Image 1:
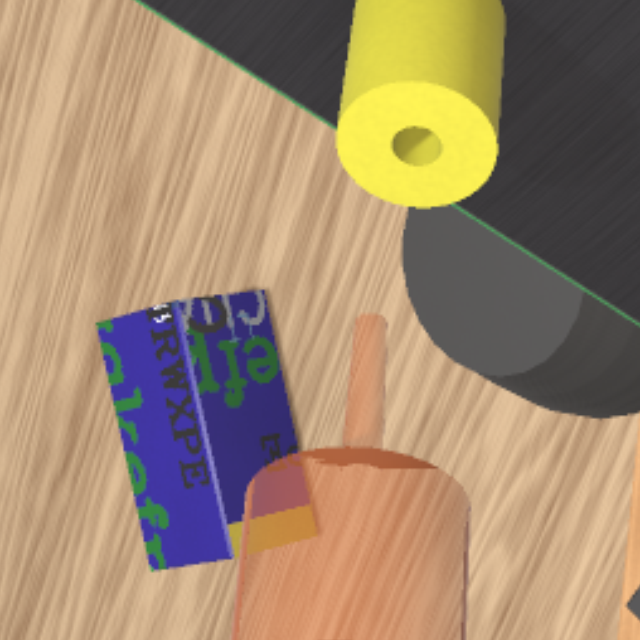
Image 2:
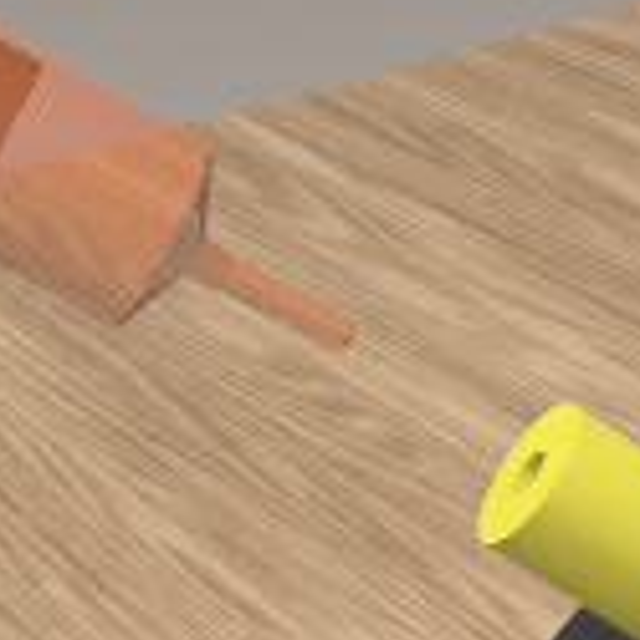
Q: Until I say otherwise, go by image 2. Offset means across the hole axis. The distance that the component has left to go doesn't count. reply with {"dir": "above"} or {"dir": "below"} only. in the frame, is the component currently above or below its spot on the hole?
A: {"dir": "above"}

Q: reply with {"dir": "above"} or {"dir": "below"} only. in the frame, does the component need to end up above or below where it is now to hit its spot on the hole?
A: {"dir": "below"}

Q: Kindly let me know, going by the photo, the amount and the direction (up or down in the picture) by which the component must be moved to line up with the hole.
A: Down, 1 mm

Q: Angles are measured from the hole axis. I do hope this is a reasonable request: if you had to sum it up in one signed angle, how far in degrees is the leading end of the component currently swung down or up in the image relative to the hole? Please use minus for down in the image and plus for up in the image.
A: +4.4°

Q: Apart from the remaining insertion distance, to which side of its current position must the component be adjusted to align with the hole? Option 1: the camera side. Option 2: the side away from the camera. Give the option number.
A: 1

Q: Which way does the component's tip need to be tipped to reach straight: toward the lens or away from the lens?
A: Away from the lens, by 8.6°.

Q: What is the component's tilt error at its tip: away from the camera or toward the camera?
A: The tip is off by 8.6° toward the camera.

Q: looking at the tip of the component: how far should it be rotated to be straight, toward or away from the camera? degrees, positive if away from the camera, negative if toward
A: +8.6°
